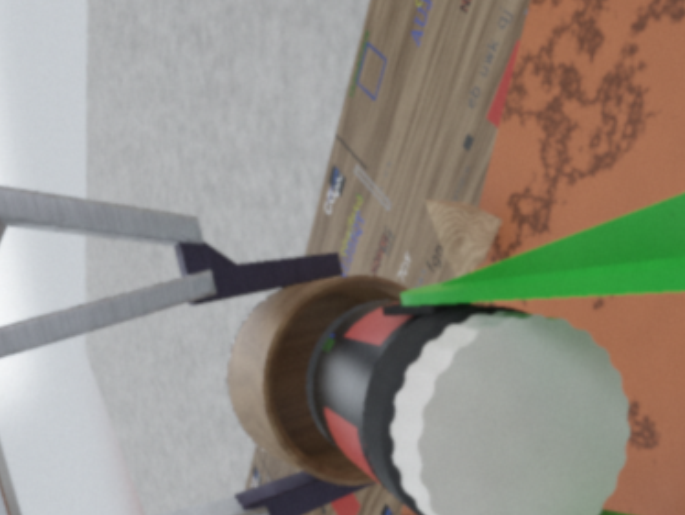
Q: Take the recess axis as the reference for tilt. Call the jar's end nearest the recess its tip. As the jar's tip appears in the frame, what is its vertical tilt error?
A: Tip tilted up

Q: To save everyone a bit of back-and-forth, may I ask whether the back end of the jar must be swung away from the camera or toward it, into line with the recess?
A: Away
